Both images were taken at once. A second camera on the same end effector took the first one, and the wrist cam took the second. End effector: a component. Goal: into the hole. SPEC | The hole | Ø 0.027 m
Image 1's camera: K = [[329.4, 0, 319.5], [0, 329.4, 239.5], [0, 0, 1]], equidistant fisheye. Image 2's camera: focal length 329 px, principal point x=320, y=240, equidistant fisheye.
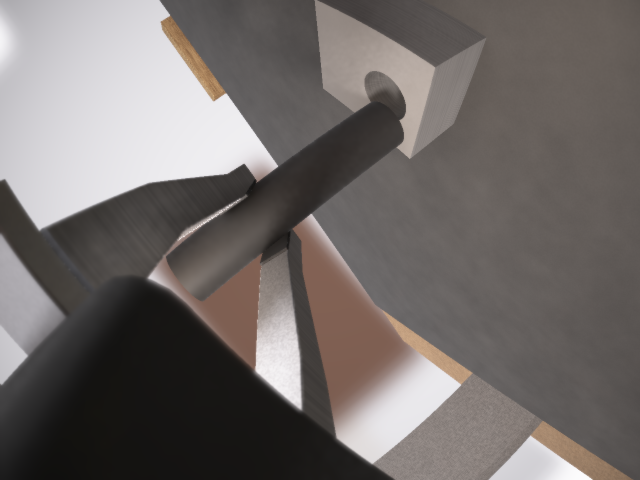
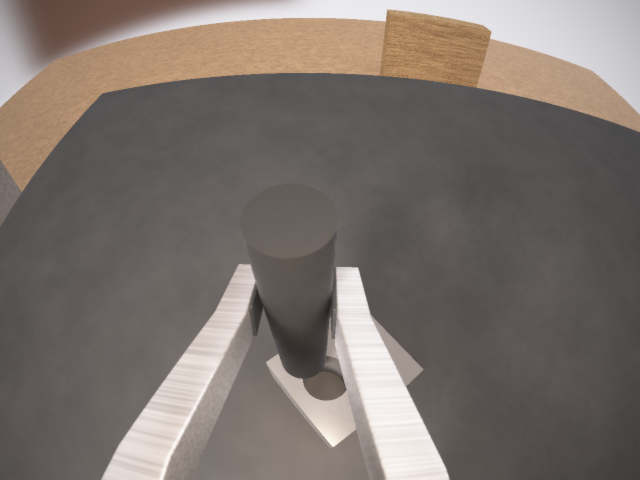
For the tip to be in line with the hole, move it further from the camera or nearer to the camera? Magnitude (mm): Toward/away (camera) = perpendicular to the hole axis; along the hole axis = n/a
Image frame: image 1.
14.4 mm nearer

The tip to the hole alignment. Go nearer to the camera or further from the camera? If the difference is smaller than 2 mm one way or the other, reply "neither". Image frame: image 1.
nearer

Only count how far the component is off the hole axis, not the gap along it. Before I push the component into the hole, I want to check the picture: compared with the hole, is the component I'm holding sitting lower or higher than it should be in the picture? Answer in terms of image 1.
lower

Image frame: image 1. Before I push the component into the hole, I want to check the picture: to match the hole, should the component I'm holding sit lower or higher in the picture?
higher
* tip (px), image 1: x=384, y=123
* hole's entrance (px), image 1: x=384, y=96
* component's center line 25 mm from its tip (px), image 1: x=348, y=149
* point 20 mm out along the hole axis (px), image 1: x=353, y=116
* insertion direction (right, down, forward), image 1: [0.76, -0.62, 0.17]
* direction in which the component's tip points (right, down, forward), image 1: [0.76, -0.62, 0.17]
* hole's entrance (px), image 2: x=326, y=378
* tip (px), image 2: x=303, y=357
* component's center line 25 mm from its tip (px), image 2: x=301, y=343
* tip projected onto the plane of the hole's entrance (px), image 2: x=303, y=357
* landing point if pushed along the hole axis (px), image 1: x=385, y=123
